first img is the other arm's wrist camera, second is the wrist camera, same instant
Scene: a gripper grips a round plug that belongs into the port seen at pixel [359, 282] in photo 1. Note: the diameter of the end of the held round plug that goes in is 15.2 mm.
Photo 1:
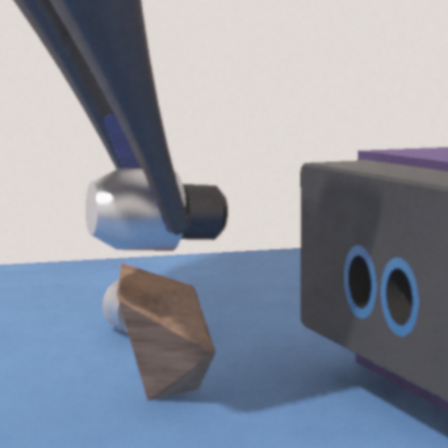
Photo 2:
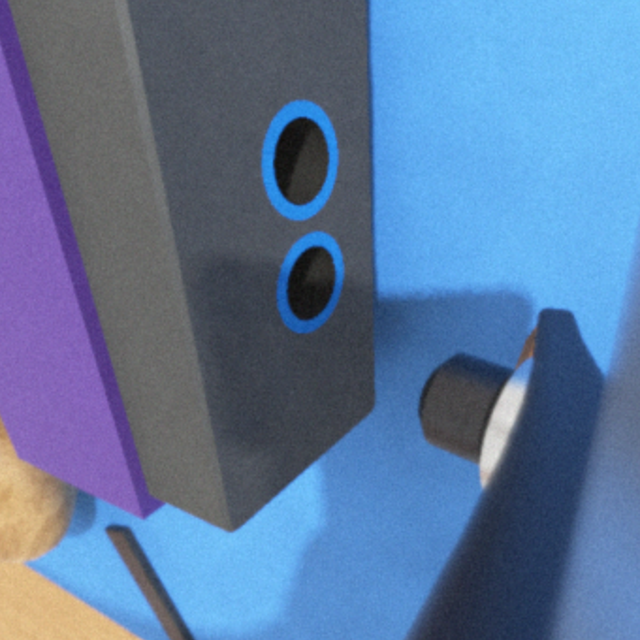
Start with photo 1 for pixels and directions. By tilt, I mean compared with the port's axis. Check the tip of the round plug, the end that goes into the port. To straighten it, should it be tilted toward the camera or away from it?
Toward the camera
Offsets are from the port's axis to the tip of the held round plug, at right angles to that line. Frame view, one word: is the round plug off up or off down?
up
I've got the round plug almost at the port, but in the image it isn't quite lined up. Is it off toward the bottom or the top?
top
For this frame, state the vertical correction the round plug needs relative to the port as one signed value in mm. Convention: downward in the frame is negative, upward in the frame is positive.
-22.0 mm
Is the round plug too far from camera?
No
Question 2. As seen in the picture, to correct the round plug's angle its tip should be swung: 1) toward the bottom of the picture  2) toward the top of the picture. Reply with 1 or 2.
2
